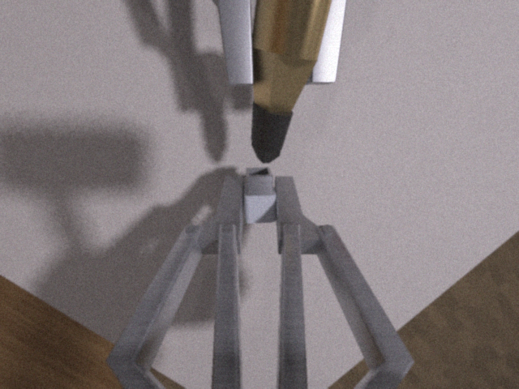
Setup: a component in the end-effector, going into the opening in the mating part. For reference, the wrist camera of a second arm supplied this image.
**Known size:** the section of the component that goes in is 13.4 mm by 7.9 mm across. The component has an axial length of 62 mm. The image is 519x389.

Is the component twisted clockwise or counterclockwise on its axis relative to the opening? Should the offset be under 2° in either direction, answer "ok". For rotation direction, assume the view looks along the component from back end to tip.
Counterclockwise
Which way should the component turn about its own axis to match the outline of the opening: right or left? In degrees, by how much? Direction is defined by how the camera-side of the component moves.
24° left
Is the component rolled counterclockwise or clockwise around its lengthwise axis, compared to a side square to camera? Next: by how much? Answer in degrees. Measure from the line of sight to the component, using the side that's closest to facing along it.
31° counterclockwise
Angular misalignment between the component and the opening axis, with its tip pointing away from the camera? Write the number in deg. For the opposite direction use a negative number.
14
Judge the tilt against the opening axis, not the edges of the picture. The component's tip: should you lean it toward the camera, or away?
toward
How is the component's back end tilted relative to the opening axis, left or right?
Right
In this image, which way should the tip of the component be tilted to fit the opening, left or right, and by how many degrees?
Right, 10 degrees
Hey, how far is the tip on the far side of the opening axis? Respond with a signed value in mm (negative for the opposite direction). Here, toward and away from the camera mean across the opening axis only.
-7
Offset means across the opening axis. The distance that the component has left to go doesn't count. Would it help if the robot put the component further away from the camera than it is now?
Yes
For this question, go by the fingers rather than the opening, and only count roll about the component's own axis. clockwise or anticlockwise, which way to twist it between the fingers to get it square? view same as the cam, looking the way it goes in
clockwise
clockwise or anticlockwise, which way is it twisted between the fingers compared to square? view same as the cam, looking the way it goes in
anticlockwise
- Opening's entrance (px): (258, 171)
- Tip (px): (263, 160)
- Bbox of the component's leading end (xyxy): [257, 157, 269, 163]
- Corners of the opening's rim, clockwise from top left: (248, 168), (267, 167), (269, 174), (249, 175)
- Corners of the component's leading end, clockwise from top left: (257, 157), (263, 157), (269, 163), (262, 163)
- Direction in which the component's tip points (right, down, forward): [-0.15, 0.82, 0.55]
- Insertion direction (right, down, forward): [0.02, 0.94, 0.33]
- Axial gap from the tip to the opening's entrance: 7 mm
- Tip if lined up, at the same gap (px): (258, 157)
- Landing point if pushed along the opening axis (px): (263, 174)
